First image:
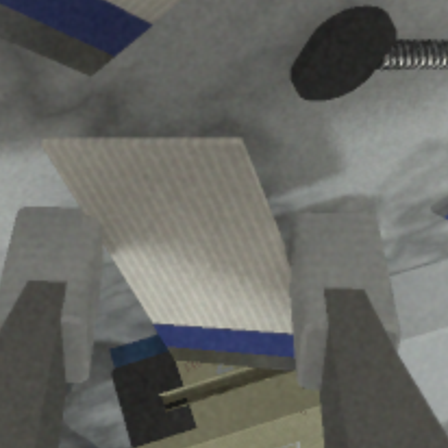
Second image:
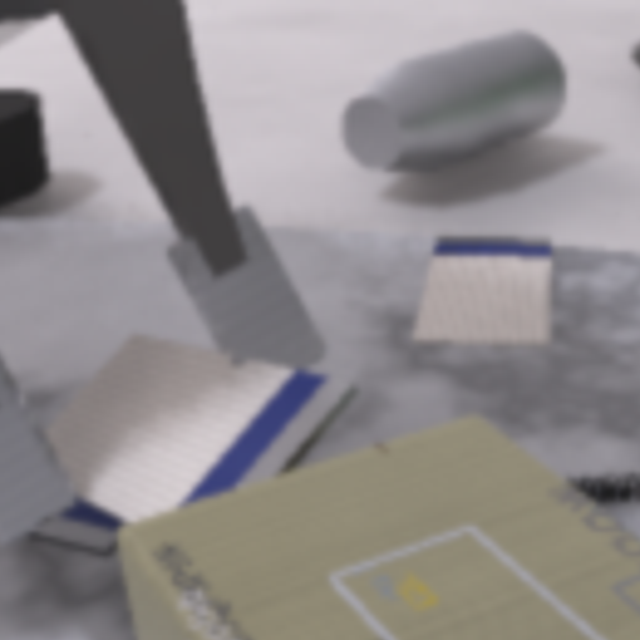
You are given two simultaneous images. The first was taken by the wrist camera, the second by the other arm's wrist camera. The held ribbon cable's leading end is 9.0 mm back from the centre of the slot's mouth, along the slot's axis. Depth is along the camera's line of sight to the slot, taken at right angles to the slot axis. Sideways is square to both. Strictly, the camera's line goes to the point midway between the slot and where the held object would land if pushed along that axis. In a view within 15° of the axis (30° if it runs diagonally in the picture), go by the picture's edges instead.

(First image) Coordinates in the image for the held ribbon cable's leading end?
(252, 363)

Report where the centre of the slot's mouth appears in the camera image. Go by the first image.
(240, 378)

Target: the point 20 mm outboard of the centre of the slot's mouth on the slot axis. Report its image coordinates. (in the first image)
(236, 325)

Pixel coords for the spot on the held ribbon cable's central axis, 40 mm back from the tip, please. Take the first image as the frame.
(160, 187)

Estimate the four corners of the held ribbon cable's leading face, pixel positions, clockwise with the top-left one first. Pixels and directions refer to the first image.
(177, 352), (334, 366), (332, 374), (175, 360)

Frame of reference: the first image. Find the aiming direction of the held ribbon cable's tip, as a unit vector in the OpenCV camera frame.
[0.31, 0.60, 0.74]

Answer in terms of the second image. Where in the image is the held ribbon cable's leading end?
(284, 472)

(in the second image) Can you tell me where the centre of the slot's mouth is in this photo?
(314, 535)

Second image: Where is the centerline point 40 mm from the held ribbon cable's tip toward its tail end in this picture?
(103, 407)

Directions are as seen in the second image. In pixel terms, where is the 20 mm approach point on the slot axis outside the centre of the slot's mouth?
(226, 441)

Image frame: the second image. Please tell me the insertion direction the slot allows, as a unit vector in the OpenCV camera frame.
[0.54, 0.49, -0.69]

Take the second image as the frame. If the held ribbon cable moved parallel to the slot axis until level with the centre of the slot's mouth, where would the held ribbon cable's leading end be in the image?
(327, 516)

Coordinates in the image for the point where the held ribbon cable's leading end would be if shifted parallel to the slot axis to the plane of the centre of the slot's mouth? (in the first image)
(253, 385)

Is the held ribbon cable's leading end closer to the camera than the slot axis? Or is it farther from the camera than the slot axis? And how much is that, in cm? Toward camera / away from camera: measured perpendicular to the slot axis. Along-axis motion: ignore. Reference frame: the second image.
0.0 cm

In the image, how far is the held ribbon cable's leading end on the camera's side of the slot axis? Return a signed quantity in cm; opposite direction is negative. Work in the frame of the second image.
0.0

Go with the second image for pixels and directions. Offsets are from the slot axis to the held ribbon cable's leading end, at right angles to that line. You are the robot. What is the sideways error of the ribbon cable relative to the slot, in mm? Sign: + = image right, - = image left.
+2 mm

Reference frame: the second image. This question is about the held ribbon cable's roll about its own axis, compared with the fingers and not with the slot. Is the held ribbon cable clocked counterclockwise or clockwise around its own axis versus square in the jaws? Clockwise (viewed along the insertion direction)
clockwise

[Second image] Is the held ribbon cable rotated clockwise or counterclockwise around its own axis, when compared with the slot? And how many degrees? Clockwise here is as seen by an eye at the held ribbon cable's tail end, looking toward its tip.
clockwise, 29 degrees

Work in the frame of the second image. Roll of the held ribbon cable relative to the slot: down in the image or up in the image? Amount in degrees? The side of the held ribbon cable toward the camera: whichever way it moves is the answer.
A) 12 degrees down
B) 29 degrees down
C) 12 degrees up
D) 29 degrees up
B

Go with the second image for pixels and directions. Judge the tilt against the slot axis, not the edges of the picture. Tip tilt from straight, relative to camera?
5° toward the camera.

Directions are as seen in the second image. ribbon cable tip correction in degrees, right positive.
-14
